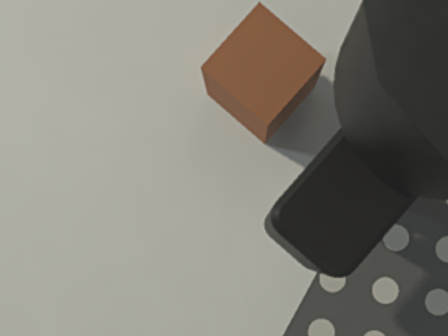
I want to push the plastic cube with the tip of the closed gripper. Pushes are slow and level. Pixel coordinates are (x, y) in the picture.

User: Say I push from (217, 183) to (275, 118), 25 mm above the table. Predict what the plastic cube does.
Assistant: It slides, and turns counterclockwise by about 25° (seen from above).
